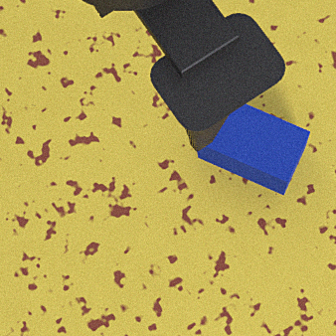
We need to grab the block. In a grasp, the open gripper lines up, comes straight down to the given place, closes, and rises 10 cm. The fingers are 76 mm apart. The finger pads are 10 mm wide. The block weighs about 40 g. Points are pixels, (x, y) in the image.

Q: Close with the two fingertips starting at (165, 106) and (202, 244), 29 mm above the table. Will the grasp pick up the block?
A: No.
